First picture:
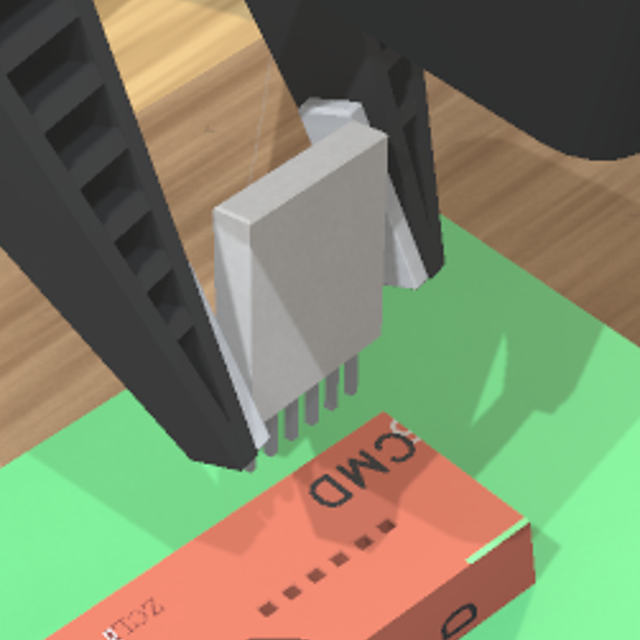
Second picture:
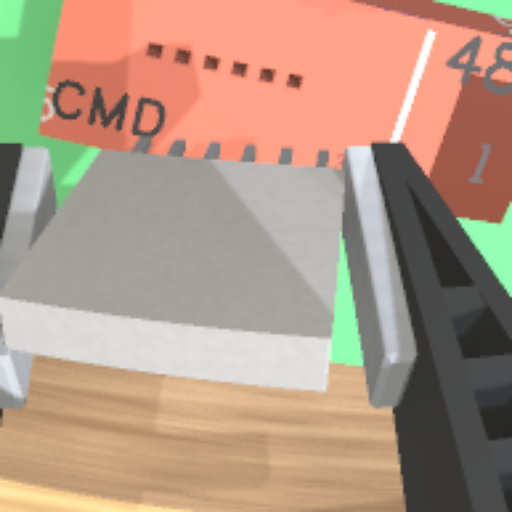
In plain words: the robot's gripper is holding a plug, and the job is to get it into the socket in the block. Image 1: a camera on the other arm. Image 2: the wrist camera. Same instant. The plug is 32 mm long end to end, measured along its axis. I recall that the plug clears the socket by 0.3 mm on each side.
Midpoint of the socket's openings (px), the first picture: (327, 566)
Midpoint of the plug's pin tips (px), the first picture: (301, 429)
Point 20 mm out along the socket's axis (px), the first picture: (303, 441)
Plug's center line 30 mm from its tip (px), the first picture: (302, 183)
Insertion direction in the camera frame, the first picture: [0.07, 0.64, 0.77]
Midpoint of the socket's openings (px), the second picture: (225, 66)
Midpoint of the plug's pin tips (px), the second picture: (233, 148)
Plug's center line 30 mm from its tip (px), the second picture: (162, 335)
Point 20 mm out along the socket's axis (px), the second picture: (232, 140)
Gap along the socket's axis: 22 mm
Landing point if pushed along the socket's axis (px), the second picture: (225, 66)
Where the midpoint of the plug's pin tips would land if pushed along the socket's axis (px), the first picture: (328, 566)
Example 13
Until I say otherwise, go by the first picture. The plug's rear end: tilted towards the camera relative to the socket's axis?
No
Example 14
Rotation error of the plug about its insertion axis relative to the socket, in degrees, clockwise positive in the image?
-13.7
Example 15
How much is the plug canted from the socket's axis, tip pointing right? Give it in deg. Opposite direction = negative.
-9.2
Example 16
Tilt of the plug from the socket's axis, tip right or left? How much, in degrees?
Left, 9.2°
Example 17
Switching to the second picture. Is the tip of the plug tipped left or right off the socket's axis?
Right
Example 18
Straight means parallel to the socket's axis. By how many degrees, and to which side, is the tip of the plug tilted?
11.0° to the right
